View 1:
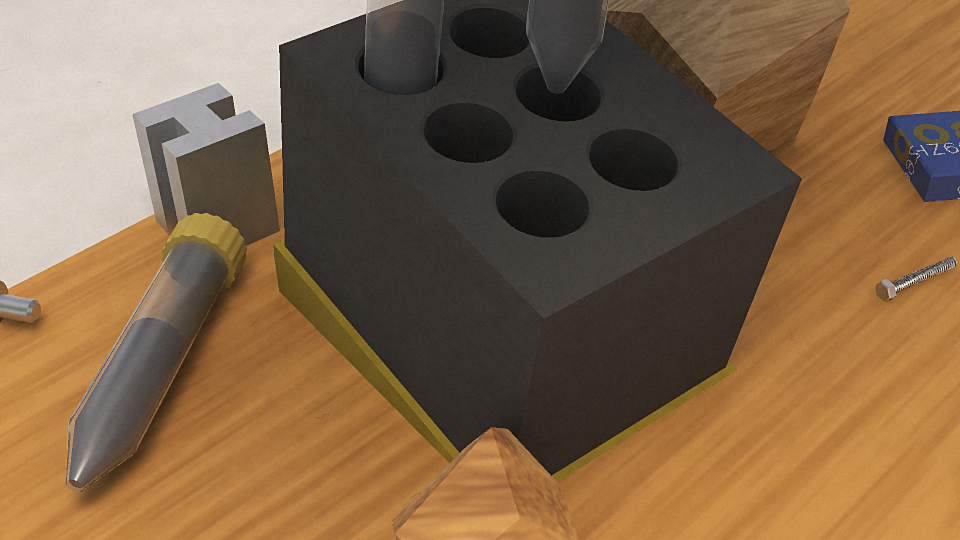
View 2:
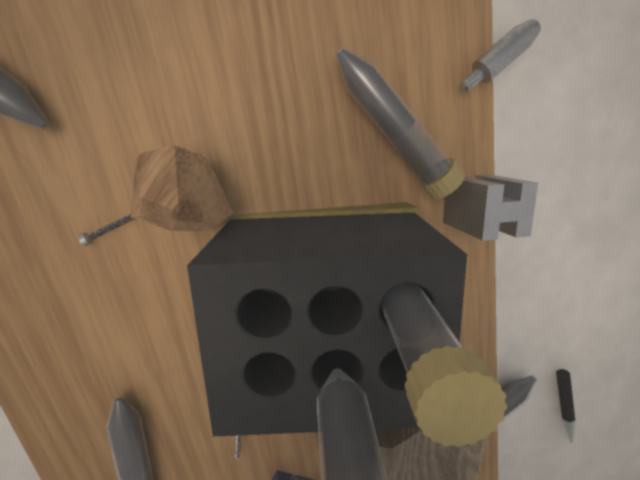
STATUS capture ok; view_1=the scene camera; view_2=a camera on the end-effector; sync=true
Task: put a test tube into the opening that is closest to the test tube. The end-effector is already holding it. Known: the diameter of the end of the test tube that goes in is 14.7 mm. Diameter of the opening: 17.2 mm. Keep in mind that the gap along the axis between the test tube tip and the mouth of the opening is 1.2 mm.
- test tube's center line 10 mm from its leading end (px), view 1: (562, 46)
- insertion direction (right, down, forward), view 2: [-0.02, -0.29, 0.96]
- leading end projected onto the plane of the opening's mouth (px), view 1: (555, 92)
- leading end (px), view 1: (556, 87)
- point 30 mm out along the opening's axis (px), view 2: (345, 449)
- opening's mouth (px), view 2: (337, 373)
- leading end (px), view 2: (337, 373)
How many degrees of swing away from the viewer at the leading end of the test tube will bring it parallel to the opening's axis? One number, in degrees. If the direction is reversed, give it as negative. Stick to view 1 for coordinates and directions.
1
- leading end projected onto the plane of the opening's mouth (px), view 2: (337, 371)
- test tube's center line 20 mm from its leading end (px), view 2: (344, 418)
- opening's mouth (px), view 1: (558, 90)
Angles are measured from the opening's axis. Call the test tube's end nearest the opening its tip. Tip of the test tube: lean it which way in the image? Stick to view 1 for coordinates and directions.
Left
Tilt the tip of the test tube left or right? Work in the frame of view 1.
Left
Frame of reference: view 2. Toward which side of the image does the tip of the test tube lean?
Left
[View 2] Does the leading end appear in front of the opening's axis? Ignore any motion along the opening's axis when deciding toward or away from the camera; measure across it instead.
yes
